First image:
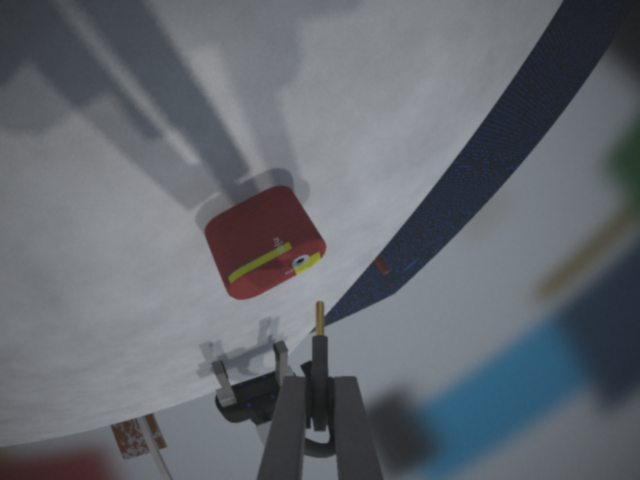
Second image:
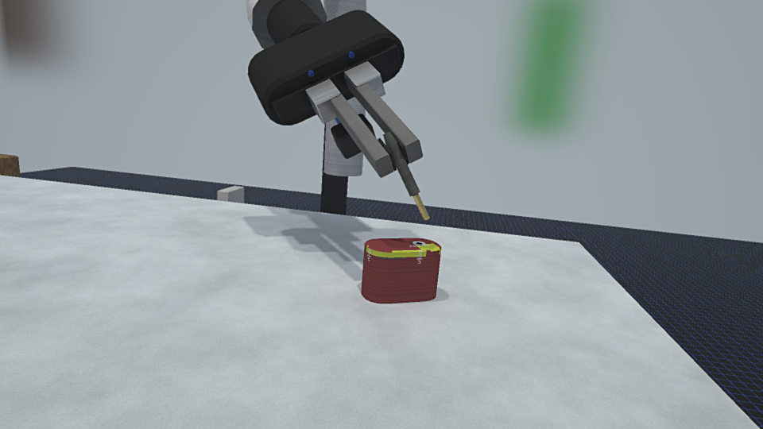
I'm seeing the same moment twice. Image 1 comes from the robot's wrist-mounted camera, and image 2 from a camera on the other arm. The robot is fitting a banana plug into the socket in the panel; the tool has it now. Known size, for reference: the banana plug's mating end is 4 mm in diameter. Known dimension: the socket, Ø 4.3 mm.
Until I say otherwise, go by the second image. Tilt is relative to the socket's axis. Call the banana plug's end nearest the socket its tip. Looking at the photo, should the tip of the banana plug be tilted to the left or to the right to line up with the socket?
To the left.

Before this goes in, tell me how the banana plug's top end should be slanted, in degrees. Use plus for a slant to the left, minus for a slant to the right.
-30.4°

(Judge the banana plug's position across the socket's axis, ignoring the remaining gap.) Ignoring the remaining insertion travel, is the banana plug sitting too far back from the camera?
No.

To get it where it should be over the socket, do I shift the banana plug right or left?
left
